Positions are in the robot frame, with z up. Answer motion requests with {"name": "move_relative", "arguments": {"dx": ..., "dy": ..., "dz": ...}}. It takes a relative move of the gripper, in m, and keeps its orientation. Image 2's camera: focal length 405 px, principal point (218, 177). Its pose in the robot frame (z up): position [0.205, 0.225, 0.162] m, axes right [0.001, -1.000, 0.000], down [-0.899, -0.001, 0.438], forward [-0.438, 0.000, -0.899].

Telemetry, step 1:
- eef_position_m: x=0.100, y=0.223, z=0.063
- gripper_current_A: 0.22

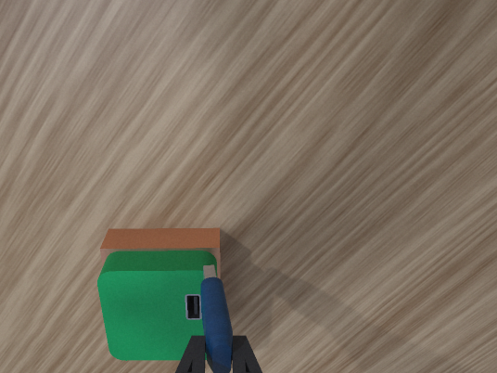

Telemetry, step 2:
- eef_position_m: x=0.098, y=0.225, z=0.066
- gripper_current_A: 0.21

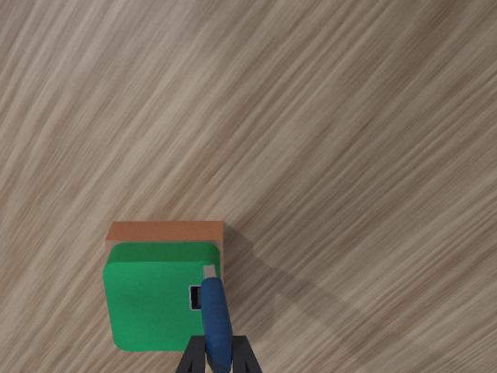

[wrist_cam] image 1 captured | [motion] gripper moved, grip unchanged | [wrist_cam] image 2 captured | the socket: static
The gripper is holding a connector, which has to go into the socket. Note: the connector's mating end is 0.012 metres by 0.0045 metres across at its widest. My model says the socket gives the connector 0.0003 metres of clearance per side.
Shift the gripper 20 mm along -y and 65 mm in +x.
{"name": "move_relative", "arguments": {"dx": 0.065, "dy": -0.020, "dz": 0.000}}
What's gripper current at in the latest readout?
0.21 A
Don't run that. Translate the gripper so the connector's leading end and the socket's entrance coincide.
{"name": "move_relative", "arguments": {"dx": -0.015, "dy": 0.005, "dz": -0.004}}
